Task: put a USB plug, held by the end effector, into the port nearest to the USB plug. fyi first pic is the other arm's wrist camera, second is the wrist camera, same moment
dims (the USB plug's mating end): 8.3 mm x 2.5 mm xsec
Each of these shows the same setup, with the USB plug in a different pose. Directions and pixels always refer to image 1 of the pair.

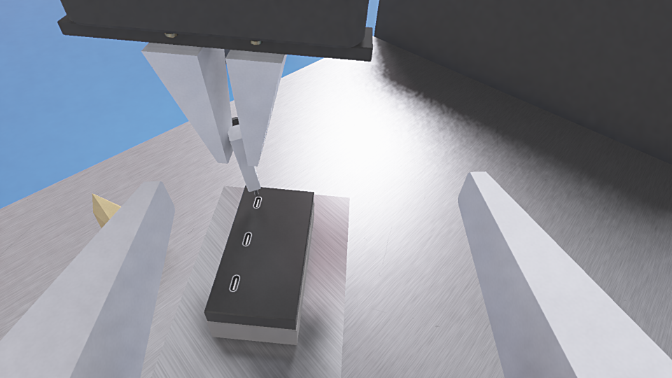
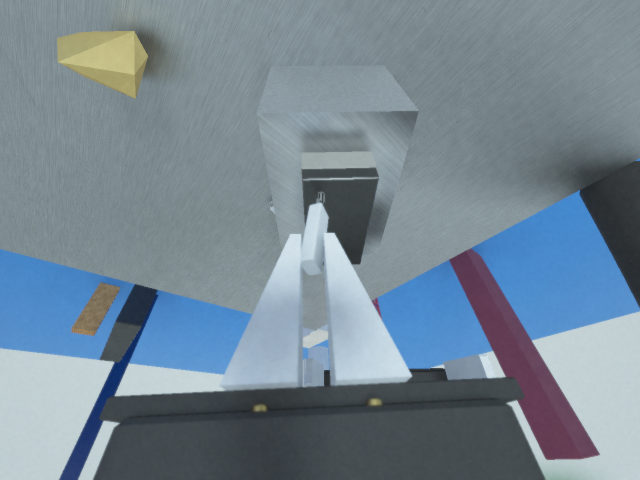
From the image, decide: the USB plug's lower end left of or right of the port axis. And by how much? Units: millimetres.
0.1 mm left

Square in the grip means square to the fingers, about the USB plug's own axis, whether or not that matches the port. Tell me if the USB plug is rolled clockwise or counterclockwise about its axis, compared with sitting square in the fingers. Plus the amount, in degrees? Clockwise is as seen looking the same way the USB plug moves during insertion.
22.0 deg counterclockwise

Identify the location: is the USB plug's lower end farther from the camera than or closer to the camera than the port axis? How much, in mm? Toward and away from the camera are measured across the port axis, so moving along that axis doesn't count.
2.3 mm farther

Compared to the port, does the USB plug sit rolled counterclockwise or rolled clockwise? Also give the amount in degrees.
21.9 deg counterclockwise
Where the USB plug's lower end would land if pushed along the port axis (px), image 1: (257, 199)

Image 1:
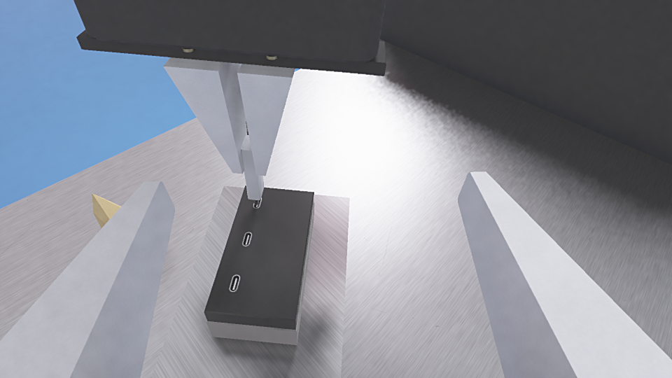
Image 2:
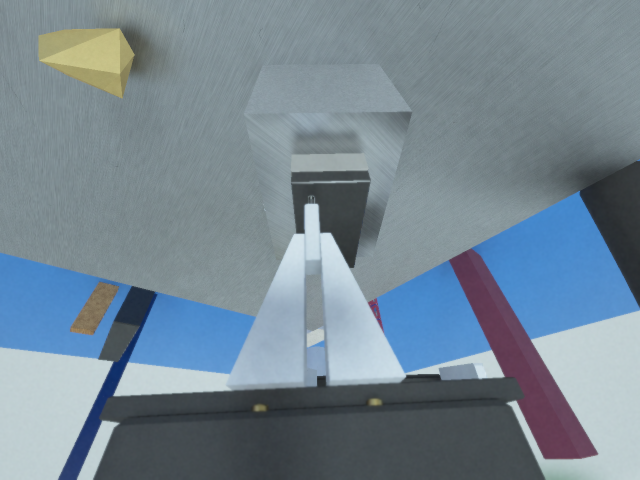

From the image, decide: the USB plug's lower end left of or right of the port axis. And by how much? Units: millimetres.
0.0 mm

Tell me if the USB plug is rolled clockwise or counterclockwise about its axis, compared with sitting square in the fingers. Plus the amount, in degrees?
0.0 deg

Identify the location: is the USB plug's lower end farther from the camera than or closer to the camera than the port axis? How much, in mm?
0.0 mm

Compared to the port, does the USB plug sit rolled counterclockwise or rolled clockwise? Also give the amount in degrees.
0.0 deg

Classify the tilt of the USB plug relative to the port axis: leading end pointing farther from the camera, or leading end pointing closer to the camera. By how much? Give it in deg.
0.0 deg
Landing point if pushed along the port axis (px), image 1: (257, 202)

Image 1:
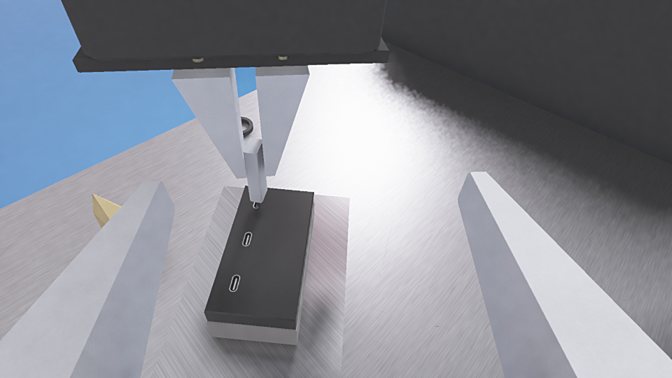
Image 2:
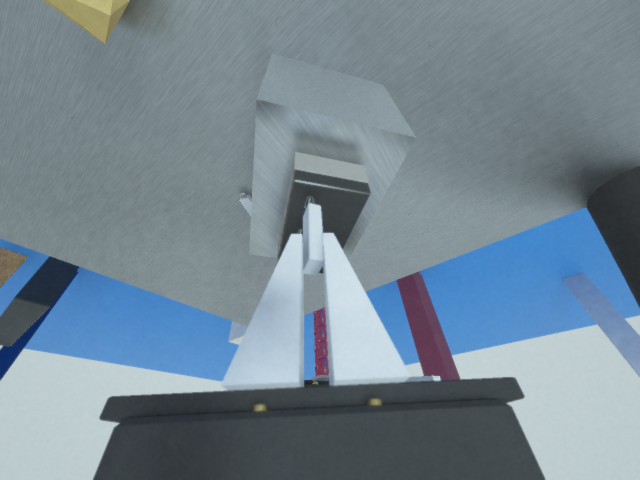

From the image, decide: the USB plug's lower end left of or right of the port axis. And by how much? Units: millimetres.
1.4 mm right

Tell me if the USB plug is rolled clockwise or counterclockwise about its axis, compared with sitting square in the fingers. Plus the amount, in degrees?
18.8 deg clockwise

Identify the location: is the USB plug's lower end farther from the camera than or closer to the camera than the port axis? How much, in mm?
0.7 mm closer

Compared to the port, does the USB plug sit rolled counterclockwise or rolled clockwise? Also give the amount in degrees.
5.0 deg clockwise

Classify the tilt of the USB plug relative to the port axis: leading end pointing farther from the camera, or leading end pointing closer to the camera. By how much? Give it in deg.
0.0 deg
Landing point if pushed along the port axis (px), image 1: (259, 202)
